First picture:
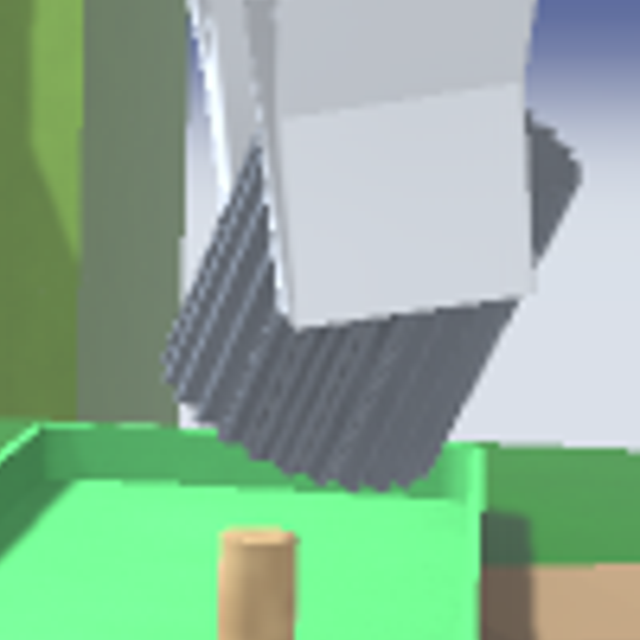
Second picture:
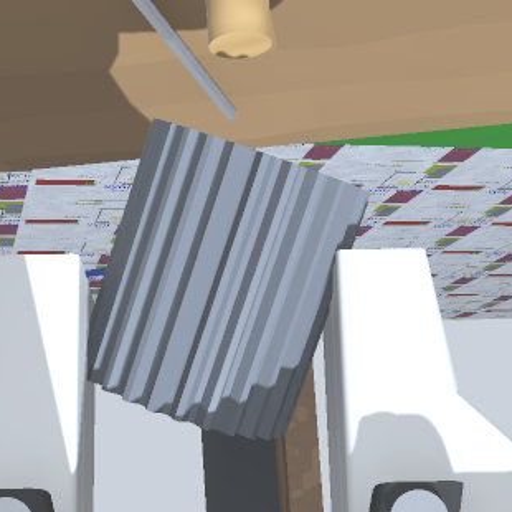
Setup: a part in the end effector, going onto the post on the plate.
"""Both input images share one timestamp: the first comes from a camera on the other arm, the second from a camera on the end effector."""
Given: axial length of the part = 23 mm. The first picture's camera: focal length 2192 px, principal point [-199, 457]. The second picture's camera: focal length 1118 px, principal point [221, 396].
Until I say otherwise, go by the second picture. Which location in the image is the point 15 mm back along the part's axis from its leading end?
[210, 313]

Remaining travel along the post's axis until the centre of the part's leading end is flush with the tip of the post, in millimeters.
9.4 mm

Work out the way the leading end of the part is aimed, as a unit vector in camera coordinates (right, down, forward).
[0.32, -0.93, -0.18]

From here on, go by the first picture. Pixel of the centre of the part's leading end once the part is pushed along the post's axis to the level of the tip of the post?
[293, 531]

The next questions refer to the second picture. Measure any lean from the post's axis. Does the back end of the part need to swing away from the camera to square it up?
No

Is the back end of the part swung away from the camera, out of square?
Yes

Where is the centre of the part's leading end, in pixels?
[262, 156]

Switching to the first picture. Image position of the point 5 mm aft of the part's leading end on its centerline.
[325, 347]

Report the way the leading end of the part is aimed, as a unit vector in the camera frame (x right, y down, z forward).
[-0.25, 0.79, 0.55]

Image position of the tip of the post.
[259, 535]

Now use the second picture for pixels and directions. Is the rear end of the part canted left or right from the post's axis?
left

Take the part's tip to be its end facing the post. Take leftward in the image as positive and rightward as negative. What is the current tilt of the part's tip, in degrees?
-23°

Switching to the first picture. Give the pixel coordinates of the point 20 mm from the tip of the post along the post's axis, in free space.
[269, 259]

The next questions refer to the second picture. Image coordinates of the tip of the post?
[240, 45]

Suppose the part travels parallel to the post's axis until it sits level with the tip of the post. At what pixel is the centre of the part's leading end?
[255, 56]

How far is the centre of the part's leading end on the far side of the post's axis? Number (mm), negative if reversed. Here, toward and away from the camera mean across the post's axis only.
2.7

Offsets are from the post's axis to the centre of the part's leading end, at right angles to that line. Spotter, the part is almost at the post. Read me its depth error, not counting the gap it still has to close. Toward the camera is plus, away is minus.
-2.7 mm

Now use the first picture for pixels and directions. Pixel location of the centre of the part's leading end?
[298, 404]

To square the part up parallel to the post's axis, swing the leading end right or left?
right
